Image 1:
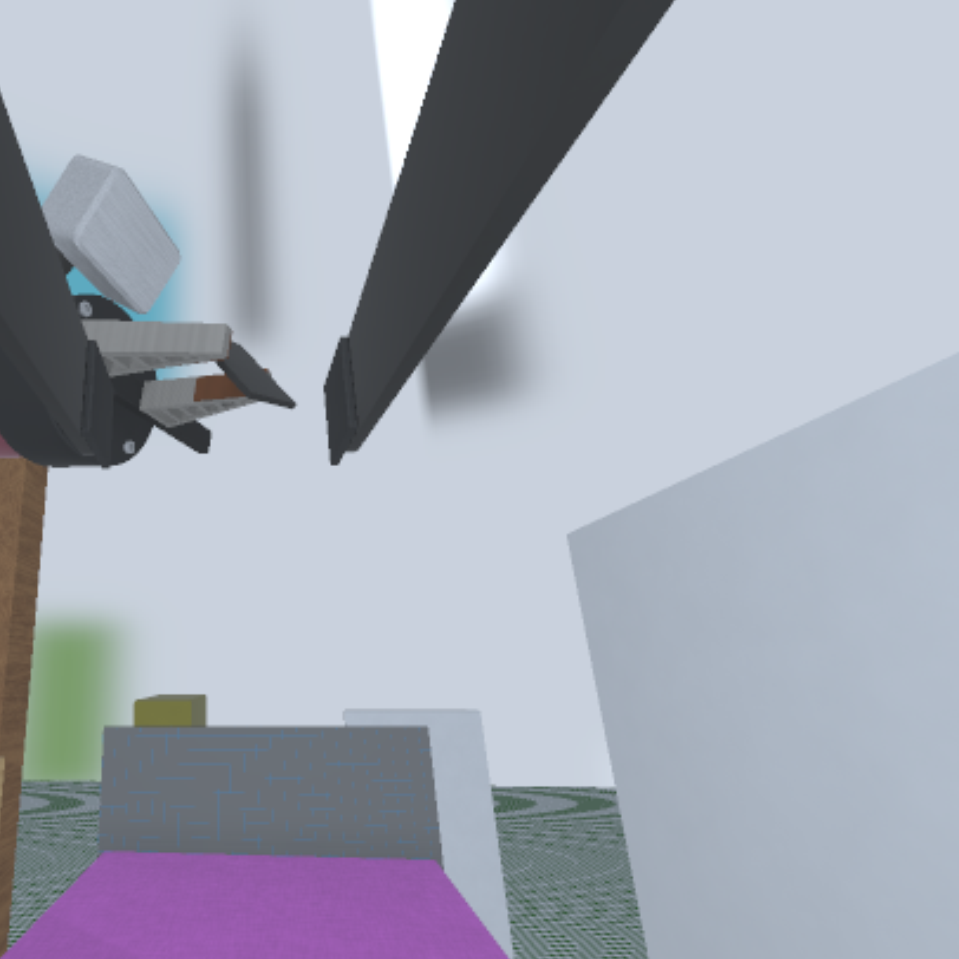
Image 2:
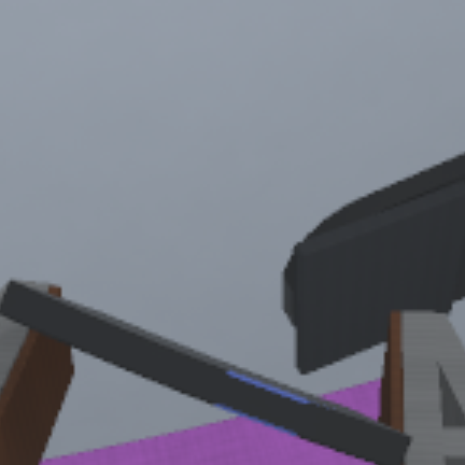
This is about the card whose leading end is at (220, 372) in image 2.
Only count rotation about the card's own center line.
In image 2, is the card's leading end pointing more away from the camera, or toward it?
away
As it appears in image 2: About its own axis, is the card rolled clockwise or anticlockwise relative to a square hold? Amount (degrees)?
16.6° clockwise
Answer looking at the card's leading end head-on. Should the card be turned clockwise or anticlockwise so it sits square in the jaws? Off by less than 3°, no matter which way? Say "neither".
clockwise
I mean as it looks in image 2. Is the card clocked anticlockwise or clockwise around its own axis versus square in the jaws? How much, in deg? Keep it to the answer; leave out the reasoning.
16.6° clockwise
